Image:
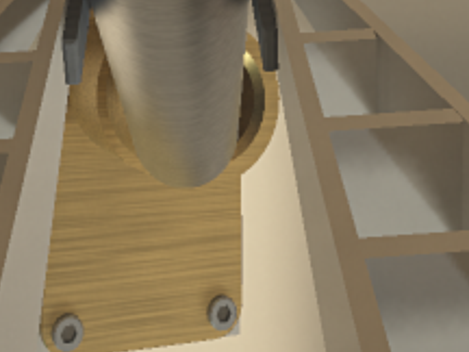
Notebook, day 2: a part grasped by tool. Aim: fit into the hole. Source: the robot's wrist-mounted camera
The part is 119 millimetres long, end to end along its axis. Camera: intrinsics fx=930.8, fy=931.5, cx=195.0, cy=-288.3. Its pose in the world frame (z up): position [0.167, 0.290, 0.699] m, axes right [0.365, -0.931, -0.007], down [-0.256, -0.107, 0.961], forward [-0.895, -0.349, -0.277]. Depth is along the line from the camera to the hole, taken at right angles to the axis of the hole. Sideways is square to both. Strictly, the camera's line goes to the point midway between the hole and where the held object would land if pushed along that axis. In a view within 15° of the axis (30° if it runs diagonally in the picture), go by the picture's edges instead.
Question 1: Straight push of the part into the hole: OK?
Not yet. Swing the part's back end 12 deg toward the bottom of the picture and 28 deg to the far side, pivoting on its leading end. Move the part 6.3 mm toward the top of the picture and 5.5 mm to the far side. Then guide it straight in.
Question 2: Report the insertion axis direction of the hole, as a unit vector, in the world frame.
[-1.00, 0.00, 0.00]
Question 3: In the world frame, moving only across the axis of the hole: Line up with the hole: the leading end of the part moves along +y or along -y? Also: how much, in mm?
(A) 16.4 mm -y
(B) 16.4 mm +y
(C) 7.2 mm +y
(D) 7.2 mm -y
D
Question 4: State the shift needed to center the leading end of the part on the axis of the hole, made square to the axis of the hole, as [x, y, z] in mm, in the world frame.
[0.0, -7.2, -4.1]
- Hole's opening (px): (210, 100)
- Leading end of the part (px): (185, 130)
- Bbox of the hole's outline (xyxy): [161, 45, 257, 158]
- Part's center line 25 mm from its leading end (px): (181, 93)
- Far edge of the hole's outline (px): (255, 117)
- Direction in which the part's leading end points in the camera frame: [0.02, 0.60, 0.80]
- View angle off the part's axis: 13 deg
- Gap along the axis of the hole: 5.7 mm
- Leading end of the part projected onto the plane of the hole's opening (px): (174, 125)
